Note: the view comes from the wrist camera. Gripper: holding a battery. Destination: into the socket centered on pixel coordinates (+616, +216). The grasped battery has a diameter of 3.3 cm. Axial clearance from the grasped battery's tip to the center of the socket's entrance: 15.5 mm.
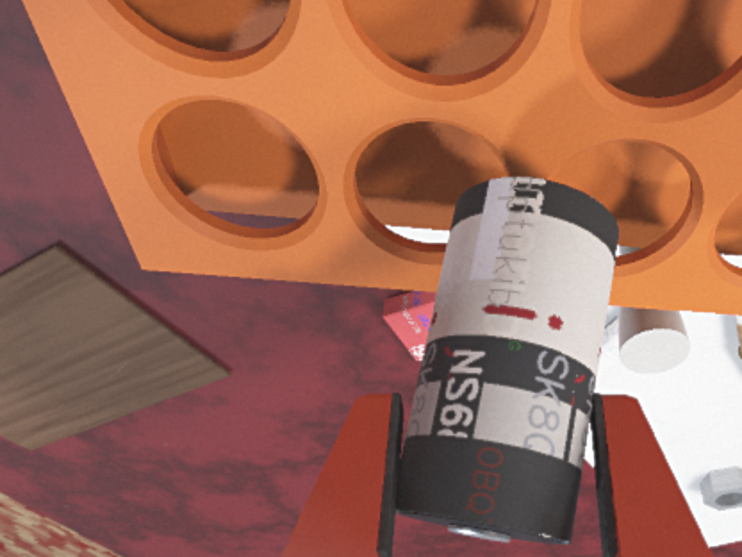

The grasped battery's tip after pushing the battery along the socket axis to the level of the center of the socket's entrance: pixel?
(533, 176)

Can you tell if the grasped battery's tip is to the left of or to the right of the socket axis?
Left

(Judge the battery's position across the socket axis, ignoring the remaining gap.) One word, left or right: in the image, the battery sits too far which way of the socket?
left

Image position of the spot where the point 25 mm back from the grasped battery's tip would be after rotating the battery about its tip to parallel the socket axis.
(541, 318)

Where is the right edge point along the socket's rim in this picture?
(694, 203)

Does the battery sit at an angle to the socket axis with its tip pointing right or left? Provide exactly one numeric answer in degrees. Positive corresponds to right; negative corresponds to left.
14.3

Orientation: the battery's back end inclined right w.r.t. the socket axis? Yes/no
No

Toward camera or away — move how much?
14 mm away from the camera.

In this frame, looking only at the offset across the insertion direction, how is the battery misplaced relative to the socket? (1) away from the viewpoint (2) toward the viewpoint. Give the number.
2

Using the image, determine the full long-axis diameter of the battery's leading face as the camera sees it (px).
166

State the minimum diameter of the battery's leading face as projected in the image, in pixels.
85

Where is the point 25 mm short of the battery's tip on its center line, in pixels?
(514, 342)

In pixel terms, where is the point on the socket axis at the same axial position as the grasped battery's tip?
(624, 264)

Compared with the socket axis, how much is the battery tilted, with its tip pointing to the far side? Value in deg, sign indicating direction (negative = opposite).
-19.1

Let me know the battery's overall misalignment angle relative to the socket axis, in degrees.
23.7
